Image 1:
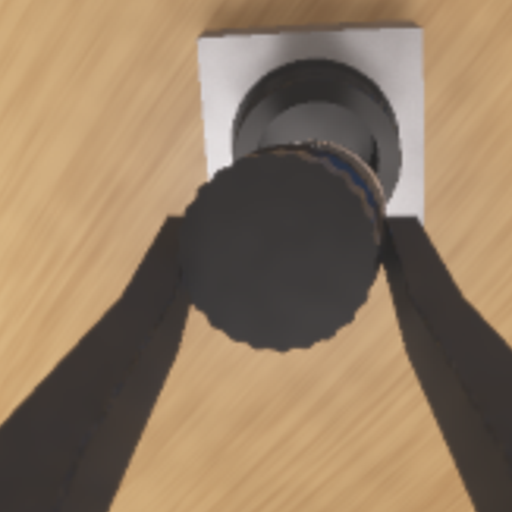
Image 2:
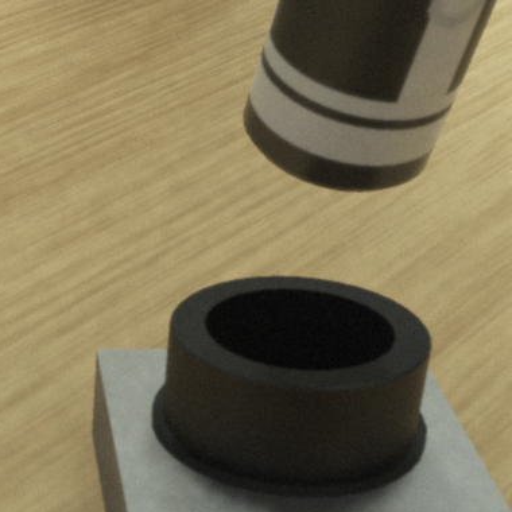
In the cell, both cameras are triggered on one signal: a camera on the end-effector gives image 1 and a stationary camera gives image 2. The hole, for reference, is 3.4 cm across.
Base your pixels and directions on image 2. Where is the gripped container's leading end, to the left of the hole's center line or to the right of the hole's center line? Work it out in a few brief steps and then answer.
Leading end at x=332, y=142, hole at x=298, y=327
Gap along the axis ≈ 35.2 mm
Pushed straight in, it lands at x=307, y=326
Its miss has a component of 8.0 px to the right
Scale that way ≈ 5.63 px/mm
Offset = 8.0 / 5.63 = 1.4 mm
=> Right

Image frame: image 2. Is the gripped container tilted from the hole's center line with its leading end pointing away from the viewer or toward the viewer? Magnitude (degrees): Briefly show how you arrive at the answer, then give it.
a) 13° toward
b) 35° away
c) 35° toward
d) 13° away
If it were straight, the gripped container would be seen about 71° from end-on
It's seen about 58° from end-on
Its tail end leans 71 - 58 = 13° toward the viewer, so its leading end points away from the viewer
=> d

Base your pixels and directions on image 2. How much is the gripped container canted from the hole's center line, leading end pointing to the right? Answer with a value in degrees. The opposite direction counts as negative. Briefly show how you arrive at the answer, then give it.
Leading end at x=332, y=142
20 mm back along its center line: x=369, y=39
If it were straight, that would be at x=348, y=25
The difference has a component of 23.4 px to the right
At about 6.36 px/mm, that's 23.4 / 6.36 = 3.7 mm
Its tail end leans asin(3.7 / 20) = 11° that way, so its leading end points to the left
=> -11
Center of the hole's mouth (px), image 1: x=317, y=162
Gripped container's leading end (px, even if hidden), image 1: x=315, y=210
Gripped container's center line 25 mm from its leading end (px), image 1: x=302, y=225
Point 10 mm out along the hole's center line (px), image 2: x=305, y=277
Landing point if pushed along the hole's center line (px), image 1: x=311, y=163

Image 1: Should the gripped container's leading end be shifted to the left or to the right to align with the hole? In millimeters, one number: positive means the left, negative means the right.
-1.5

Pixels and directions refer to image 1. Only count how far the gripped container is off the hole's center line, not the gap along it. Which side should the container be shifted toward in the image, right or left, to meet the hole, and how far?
Right, 1.5 mm
